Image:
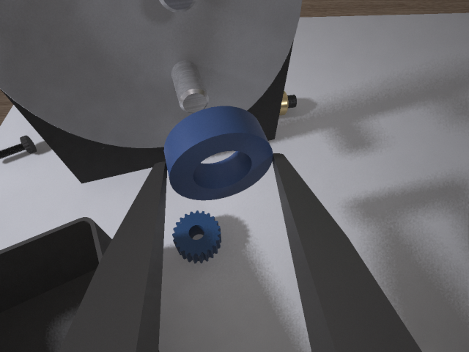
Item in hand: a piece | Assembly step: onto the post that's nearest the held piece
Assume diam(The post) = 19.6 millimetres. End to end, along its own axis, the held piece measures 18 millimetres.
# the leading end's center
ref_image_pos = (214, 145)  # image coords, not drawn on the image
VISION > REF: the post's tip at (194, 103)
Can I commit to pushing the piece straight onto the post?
Yes. It's lined up and straight, so slide it straight on.
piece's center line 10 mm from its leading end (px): (218, 159)
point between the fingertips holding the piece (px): (219, 160)
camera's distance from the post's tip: 18.1 cm
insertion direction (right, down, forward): [-0.29, -0.79, 0.54]
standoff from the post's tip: 41.7 mm
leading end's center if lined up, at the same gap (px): (210, 150)
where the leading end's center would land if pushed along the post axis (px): (198, 97)
